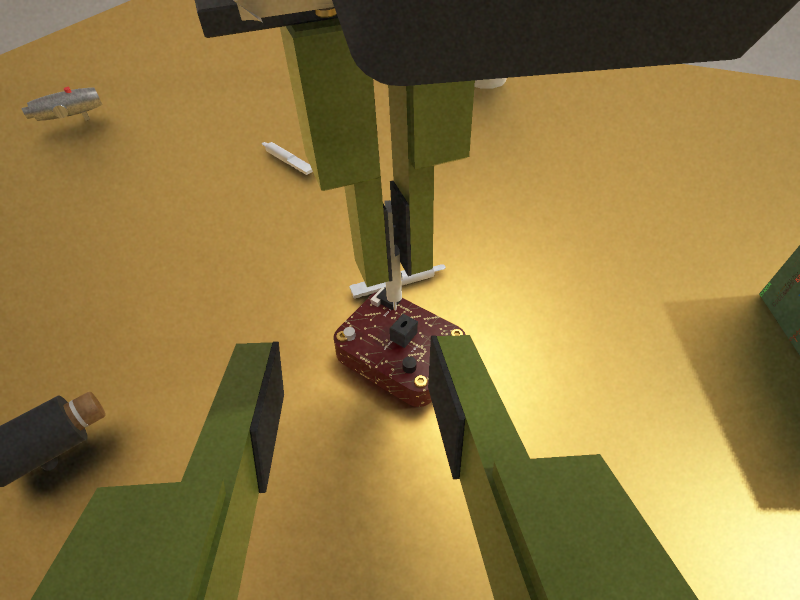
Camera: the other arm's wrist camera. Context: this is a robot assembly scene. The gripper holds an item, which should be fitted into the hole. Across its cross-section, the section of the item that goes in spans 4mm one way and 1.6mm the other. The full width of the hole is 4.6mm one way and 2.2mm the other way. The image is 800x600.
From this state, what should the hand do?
Swing the item's top 2 degrees right, pivoting on its tip. Twist it 39 degrees clockwise, as seen from its top. Shift the item 3.9 mm right and 2.9 mm to the near side. Then guide it straight in.
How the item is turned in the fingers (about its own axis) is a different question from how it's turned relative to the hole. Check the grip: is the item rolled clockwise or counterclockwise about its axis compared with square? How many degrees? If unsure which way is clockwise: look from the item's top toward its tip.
Hard to tell from this view: somewhere between 39 degrees clockwise and 4 degrees clockwise. I'd look again from closer, or from another side.
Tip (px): (395, 308)
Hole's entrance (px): (403, 324)
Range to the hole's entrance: 21.8 cm
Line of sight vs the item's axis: 43 degrees
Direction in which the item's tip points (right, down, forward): [0.04, 0.69, 0.72]
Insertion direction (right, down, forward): [0.00, 0.67, 0.75]
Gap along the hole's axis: 7.7 mm
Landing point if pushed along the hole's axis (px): (395, 319)
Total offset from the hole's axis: 4.9 mm
